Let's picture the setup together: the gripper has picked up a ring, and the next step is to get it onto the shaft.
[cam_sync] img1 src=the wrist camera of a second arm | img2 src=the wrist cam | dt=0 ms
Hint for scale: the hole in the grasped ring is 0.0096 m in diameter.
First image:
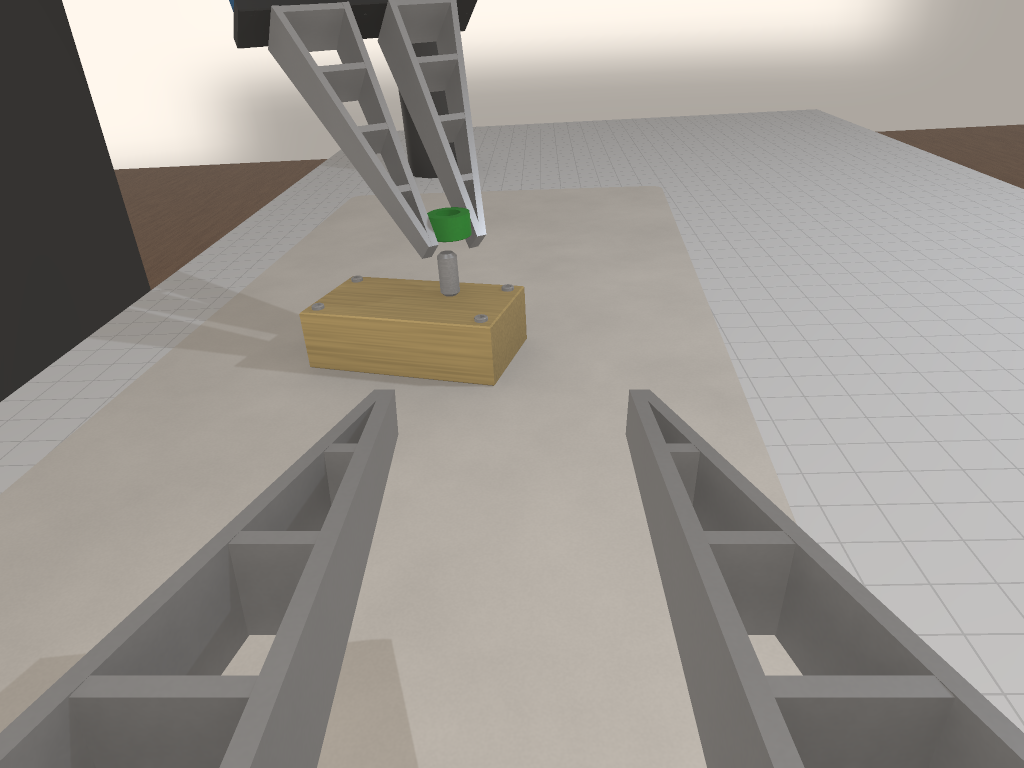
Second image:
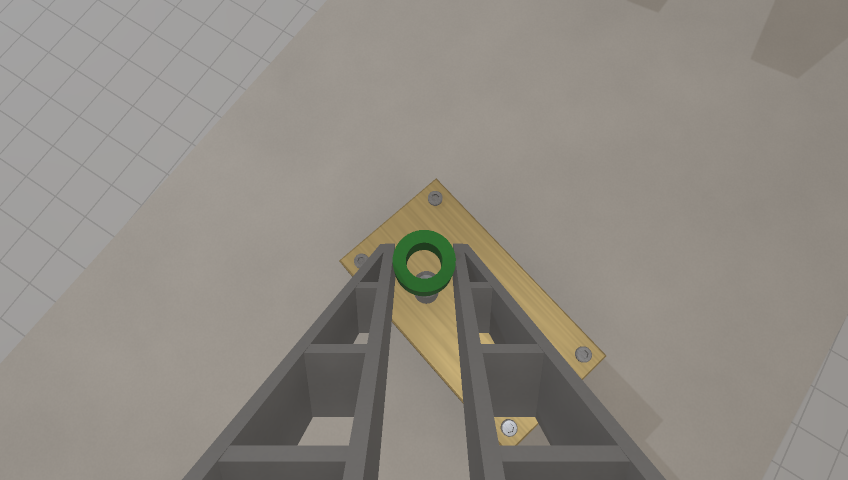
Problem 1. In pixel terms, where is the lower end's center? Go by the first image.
[450, 236]

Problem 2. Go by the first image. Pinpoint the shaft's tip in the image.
[446, 252]

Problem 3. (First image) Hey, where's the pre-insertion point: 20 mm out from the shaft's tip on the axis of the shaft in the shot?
[441, 202]

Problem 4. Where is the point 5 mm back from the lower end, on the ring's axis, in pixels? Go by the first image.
[449, 223]

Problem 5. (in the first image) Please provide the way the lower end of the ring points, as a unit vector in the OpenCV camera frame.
[0.07, 0.88, 0.47]

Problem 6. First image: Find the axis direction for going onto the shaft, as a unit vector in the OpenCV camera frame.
[0.05, 0.88, 0.47]

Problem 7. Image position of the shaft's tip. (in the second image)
[426, 283]

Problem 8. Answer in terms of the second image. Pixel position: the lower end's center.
[423, 266]

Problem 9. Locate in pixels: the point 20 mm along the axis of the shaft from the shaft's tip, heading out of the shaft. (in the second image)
[426, 271]

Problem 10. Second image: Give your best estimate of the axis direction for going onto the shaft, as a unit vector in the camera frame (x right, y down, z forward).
[0.00, 0.24, 0.97]

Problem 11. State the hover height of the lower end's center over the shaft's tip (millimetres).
7.3

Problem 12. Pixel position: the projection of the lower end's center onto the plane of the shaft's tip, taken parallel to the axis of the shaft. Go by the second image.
[423, 271]

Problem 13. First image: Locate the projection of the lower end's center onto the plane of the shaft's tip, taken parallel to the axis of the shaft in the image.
[452, 254]

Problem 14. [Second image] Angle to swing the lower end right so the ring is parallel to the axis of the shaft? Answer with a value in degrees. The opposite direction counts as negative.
+1

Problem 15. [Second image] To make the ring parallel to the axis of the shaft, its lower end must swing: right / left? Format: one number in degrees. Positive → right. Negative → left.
+1

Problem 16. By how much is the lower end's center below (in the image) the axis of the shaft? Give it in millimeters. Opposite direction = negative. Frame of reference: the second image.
-3.6

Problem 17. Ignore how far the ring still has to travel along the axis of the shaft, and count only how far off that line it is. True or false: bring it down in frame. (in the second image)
True

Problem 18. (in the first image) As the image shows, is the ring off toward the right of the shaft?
Yes

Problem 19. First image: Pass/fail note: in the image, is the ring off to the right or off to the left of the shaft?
Off to the right
